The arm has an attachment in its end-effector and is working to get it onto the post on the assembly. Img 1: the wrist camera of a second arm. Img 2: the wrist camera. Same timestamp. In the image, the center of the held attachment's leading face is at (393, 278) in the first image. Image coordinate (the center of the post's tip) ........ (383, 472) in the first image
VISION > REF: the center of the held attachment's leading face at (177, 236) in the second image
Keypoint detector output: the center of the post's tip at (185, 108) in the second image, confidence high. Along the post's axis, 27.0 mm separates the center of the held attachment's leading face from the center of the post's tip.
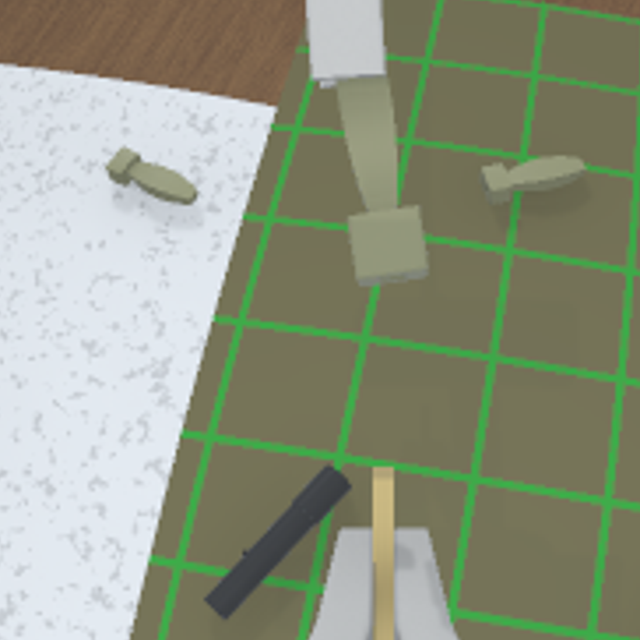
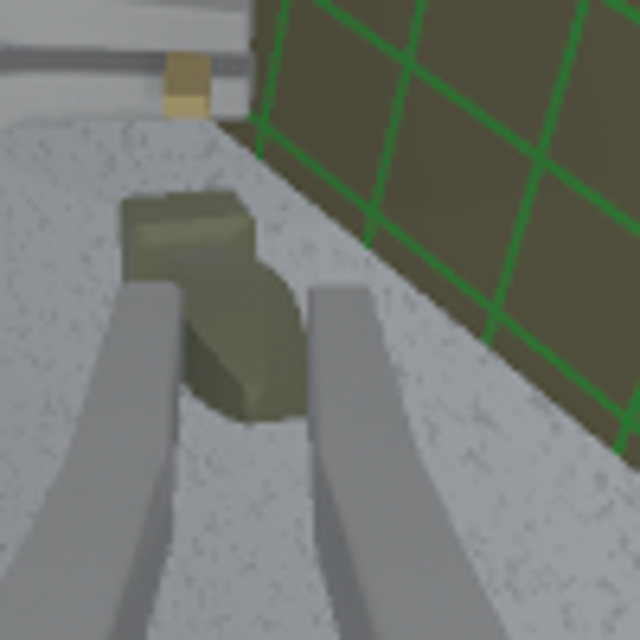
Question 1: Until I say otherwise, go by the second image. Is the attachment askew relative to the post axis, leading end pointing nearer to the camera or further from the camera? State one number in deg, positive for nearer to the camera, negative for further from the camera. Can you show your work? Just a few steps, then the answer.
Leading end at (177, 236)
30 mm back along its center line: (249, 358)
If it were straight, that would be at (165, 411)
The difference has a component of 50.6 px nearer to the camera
At about 9.94 px/mm, that's 50.6 / 9.94 = 5.1 mm
Its back end leans asin(5.1 / 30) = 10° that way, so its leading end points further from the camera
=> -10
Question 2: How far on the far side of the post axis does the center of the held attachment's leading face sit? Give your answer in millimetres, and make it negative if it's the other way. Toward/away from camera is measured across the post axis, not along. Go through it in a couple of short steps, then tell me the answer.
The second image: leading end at (177, 236), post at (185, 108)
The first image: leading end at (393, 278), post at (383, 472)
Let g be the gap along the axis, d the offset away from the second image's camera, and s the offset to the right in the second image
s ≈ 0.1 mm
In the second image it looks 12.6 mm out along the axis: 0.42 g + 0.91 d = 12.6
In the first image it looks 25.6 mm out along the axis: 0.94 g - 0.03 d + 0.33 s = 25.6
Solving: g = 27.2 mm, d = 1.3 mm
=> 1.3
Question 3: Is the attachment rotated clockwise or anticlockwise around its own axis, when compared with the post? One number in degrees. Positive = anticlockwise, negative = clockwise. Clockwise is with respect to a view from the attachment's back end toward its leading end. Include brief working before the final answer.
Across its leading end, its midline runs from (119, 241) to (235, 230)
Matched to the post, that would run from (119, 241) to (235, 230)
So it's rolled about 0°
=> 0
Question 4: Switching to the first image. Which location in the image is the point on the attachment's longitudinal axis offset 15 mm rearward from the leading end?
(375, 168)
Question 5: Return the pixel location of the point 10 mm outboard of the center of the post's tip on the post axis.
(383, 403)
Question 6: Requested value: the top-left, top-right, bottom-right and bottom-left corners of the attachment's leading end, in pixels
(356, 279), (429, 268), (426, 277), (360, 287)
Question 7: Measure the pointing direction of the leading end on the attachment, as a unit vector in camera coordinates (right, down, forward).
[0.15, 0.97, 0.17]
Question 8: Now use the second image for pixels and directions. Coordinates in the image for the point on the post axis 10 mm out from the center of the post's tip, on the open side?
(182, 147)
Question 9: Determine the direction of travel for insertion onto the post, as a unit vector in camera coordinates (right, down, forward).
[0.01, -0.52, 0.86]
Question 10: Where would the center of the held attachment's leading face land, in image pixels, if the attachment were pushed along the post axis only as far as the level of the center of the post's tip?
(186, 118)
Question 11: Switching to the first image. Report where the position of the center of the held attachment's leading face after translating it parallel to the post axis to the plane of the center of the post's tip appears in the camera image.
(392, 472)
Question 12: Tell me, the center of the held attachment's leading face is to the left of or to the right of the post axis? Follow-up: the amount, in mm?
1.2 mm right
